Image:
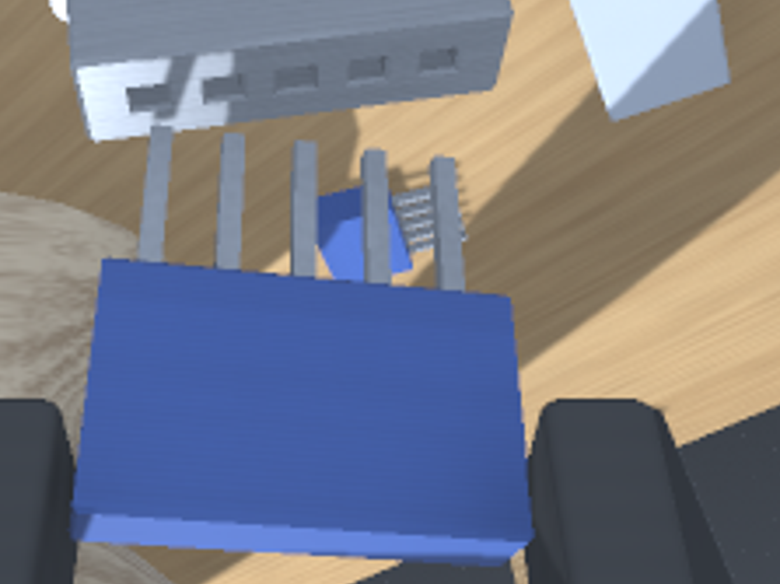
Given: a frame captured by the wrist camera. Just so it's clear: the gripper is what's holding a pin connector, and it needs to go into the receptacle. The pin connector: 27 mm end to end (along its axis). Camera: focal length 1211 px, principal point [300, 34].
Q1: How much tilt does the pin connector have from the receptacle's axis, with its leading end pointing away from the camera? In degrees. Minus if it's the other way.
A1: 1
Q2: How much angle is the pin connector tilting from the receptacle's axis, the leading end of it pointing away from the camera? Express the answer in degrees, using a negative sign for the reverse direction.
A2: 1
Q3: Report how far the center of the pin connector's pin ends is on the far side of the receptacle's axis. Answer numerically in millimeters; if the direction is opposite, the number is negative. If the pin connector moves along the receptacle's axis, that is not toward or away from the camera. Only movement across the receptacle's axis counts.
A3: 5
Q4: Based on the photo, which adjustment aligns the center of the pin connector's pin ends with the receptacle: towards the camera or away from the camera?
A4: towards
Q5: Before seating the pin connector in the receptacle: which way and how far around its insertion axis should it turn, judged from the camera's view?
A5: counterclockwise 10°
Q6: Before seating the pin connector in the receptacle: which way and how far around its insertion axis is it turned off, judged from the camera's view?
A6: clockwise 10°
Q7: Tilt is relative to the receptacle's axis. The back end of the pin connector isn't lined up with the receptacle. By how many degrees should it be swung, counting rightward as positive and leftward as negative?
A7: +10°
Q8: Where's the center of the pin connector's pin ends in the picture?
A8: [303, 146]
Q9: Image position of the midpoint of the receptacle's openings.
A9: [296, 80]
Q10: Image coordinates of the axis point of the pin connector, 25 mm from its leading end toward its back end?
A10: [300, 508]
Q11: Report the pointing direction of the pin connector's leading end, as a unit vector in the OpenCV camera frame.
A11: [0.01, -0.79, 0.61]
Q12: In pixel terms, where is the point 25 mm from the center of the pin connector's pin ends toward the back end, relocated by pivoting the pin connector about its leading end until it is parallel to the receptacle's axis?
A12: [372, 503]
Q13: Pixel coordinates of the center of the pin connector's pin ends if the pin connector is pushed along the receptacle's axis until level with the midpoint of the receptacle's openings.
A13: [298, 116]
